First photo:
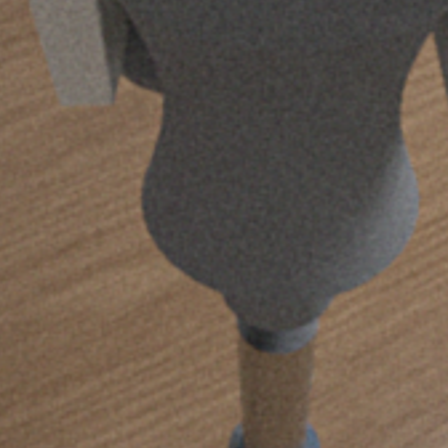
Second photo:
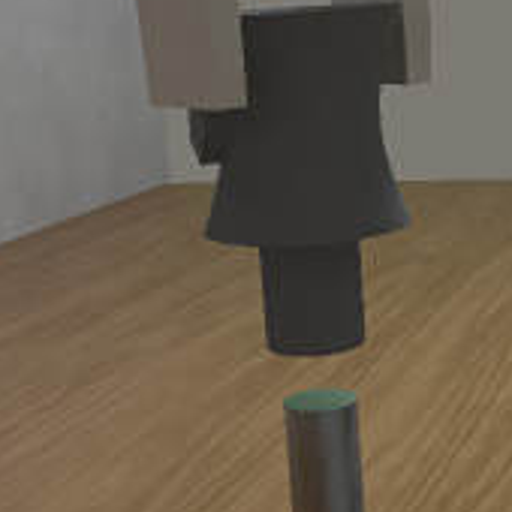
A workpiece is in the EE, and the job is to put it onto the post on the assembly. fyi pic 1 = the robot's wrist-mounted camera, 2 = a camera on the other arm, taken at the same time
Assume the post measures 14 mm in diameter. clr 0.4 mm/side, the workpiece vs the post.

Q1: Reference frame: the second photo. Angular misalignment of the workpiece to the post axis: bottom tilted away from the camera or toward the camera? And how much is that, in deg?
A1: 0°
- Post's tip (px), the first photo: (277, 318)
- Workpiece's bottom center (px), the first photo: (278, 281)
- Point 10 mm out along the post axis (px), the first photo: (278, 285)
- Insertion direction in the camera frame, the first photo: [0.00, 0.60, 0.80]
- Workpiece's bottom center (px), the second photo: (316, 343)
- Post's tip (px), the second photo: (320, 399)
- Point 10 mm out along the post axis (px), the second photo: (317, 348)
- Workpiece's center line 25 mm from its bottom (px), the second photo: (307, 212)
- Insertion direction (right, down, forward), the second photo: [0.05, 0.98, 0.18]
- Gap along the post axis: 10.9 mm
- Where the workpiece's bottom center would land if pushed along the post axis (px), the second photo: (320, 399)
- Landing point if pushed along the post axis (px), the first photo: (277, 318)
